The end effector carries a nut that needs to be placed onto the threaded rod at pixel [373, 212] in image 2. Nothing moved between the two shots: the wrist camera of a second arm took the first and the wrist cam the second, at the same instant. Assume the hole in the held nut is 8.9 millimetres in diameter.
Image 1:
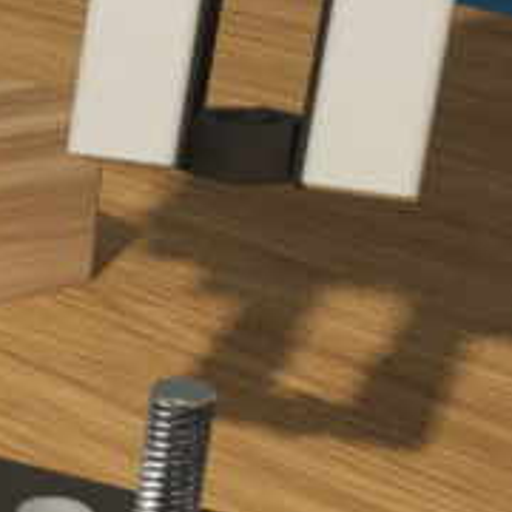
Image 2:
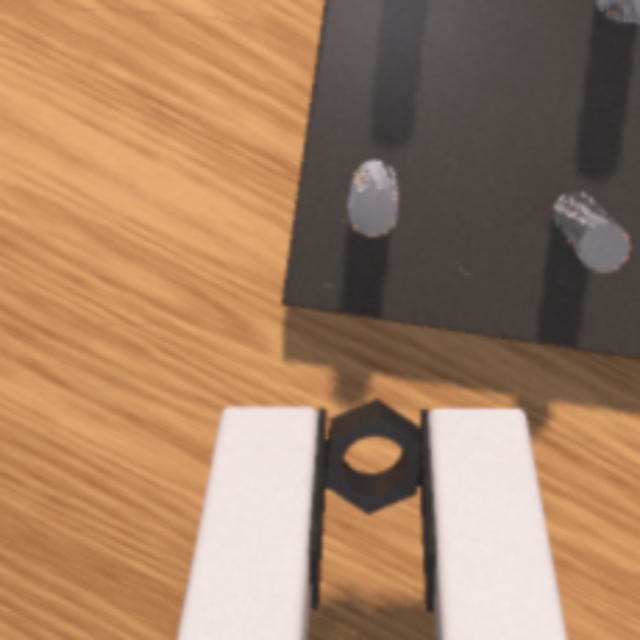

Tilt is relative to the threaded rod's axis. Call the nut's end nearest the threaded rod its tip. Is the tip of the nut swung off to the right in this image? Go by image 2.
No.

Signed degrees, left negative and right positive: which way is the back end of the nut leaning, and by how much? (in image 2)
+4°

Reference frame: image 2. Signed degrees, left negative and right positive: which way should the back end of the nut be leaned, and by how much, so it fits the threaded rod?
-4°

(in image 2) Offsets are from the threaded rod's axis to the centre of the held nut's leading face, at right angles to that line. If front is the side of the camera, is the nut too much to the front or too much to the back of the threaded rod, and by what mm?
Too much to the back, 30.4 mm.

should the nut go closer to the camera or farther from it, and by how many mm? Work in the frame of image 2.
closer to the camera, 30.4 mm
